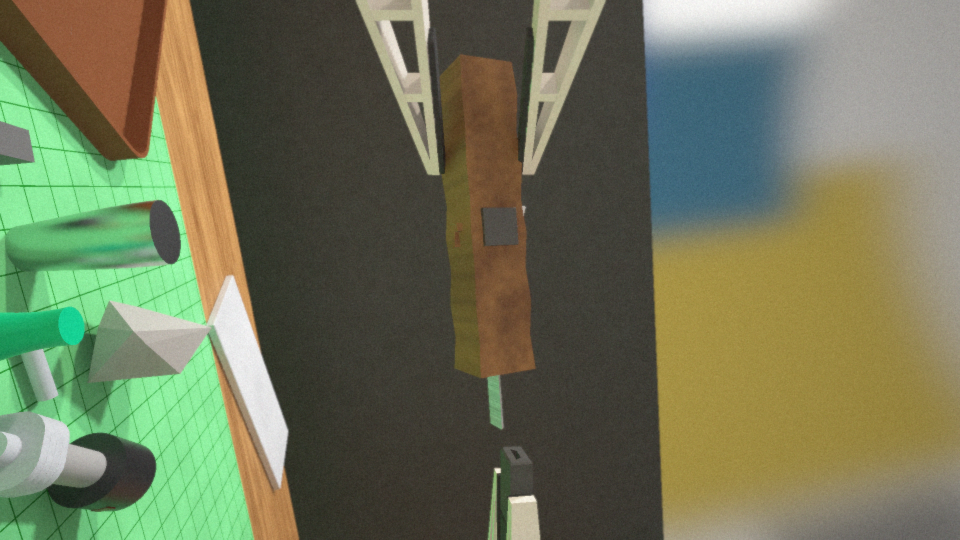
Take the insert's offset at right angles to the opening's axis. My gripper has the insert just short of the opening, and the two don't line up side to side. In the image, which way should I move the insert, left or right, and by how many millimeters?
Right, 4.2 mm
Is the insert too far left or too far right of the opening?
left
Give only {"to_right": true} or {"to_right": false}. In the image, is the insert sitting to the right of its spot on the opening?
{"to_right": false}
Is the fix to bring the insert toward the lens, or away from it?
Toward the lens, 3.4 mm.
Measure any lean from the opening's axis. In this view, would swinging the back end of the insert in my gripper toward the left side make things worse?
Yes
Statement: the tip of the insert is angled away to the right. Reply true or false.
true
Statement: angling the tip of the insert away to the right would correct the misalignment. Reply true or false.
false
